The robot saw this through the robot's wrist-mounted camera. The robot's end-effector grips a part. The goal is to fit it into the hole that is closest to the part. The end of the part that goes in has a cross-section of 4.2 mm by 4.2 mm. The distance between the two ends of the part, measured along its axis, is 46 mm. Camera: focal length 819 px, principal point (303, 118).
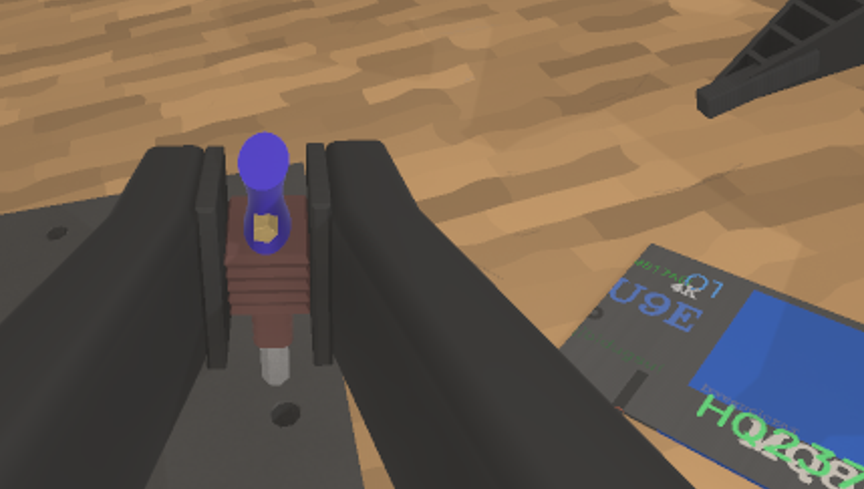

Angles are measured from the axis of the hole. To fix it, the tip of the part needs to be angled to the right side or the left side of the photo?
It needs to be angled to the right side.
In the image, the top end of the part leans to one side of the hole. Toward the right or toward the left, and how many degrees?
Toward the right, 5°
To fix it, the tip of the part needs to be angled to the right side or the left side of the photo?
It needs to be angled to the right side.
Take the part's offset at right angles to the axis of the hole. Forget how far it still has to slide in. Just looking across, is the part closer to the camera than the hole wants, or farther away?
closer
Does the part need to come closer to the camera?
No.
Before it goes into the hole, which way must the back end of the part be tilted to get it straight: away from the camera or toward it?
The back end must be tilted 10° away from the camera.
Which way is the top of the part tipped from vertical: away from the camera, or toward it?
toward
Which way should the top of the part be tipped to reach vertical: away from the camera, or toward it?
away
